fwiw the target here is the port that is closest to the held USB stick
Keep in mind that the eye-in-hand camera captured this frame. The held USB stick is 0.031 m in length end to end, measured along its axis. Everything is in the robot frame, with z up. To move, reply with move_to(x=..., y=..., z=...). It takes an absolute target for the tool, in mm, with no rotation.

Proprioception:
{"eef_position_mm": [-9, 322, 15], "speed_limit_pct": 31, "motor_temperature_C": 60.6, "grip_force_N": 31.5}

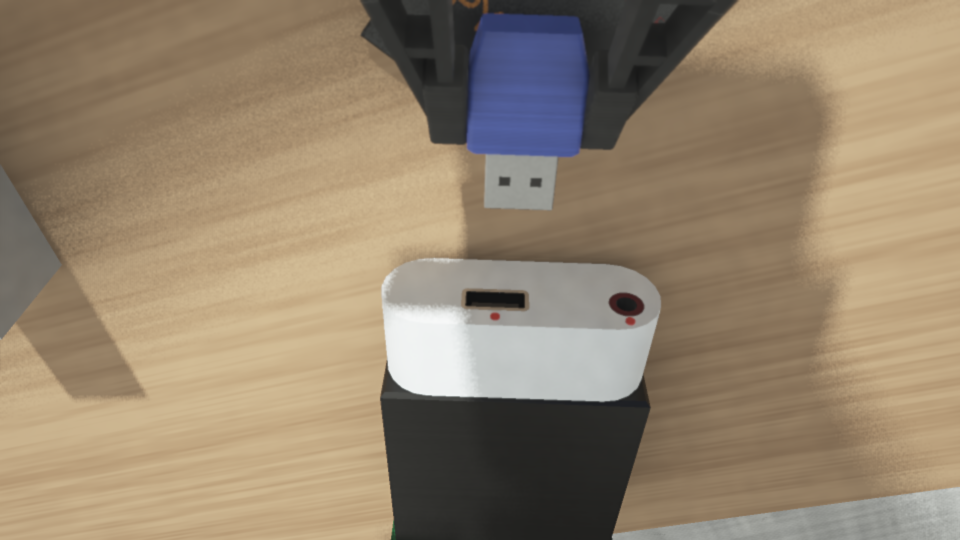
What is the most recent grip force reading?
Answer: 31.5 N
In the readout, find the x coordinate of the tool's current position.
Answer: -9
